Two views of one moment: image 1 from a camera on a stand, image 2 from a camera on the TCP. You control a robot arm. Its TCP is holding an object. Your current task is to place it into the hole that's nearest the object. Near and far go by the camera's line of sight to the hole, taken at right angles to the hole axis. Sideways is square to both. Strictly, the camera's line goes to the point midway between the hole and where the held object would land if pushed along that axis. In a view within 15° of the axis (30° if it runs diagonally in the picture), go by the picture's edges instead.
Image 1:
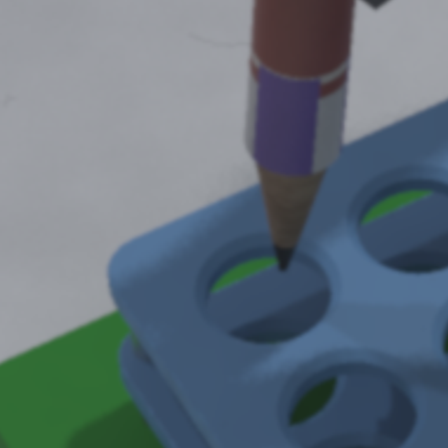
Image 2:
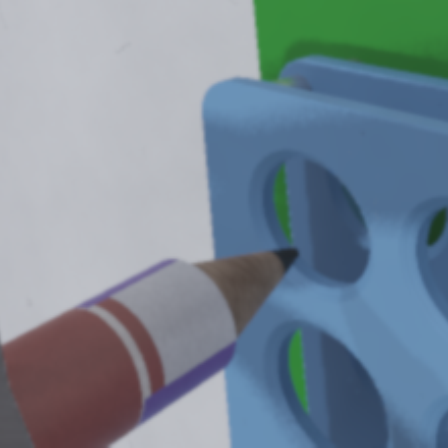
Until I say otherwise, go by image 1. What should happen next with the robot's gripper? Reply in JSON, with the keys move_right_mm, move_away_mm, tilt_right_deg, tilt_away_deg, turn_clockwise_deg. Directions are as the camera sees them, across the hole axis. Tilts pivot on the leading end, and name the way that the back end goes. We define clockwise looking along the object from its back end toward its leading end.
{"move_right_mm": -2.6, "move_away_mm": 1.3, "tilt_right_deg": -6, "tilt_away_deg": -3, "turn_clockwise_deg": 0}
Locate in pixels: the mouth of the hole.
[268, 288]
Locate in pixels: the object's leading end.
[283, 268]
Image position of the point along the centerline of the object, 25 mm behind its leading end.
[291, 160]
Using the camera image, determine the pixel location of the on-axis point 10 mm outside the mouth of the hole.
[264, 248]
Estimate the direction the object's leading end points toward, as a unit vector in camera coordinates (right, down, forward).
[-0.13, 0.71, 0.69]
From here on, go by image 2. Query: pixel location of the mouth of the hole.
[307, 224]
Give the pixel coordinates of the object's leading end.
[295, 252]
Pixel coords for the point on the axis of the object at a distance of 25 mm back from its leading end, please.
[206, 304]
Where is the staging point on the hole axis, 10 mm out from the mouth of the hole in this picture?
[269, 240]
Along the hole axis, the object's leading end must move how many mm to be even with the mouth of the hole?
6.3 mm
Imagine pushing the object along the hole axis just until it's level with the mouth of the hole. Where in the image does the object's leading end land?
[318, 241]
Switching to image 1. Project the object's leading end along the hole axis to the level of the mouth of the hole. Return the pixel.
[284, 293]
